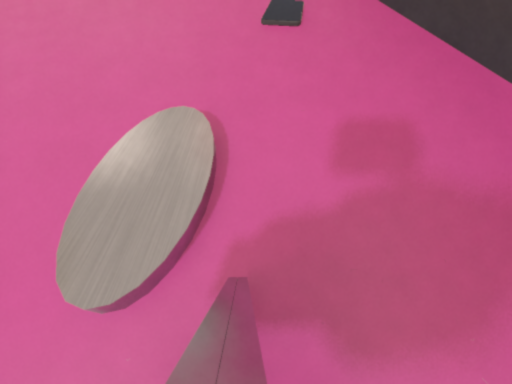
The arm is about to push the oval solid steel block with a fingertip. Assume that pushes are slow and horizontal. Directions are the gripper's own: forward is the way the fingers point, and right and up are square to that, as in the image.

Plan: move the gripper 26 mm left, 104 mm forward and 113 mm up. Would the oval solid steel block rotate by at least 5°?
No
